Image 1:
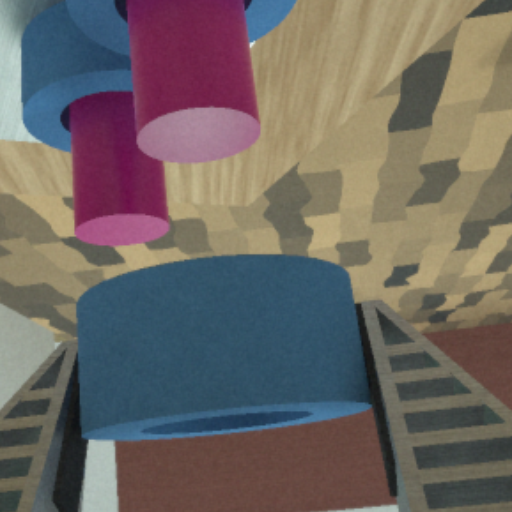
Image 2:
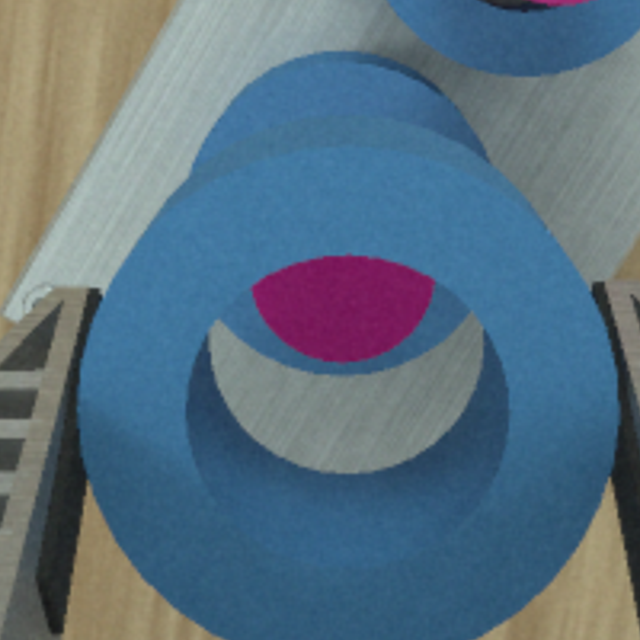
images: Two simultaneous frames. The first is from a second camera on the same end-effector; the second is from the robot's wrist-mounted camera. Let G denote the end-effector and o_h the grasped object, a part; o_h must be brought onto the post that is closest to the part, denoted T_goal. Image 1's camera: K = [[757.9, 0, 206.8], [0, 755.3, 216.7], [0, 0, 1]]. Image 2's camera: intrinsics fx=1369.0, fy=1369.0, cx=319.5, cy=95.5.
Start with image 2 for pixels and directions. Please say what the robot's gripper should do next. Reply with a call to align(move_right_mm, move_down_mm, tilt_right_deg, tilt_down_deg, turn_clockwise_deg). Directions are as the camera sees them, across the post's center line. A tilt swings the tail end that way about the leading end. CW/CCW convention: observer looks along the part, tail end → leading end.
align(-0.3, 0.2, 0, 0, 0)
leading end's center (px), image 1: [213, 295]
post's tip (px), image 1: [199, 137]
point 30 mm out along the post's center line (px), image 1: [217, 314]
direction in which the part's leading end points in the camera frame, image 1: [-0.10, -0.94, 0.34]
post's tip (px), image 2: [342, 272]
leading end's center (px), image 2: [346, 341]
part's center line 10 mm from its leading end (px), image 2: [347, 376]
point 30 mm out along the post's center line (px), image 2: [343, 353]
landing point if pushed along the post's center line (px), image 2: [345, 270]
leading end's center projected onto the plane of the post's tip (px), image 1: [197, 138]
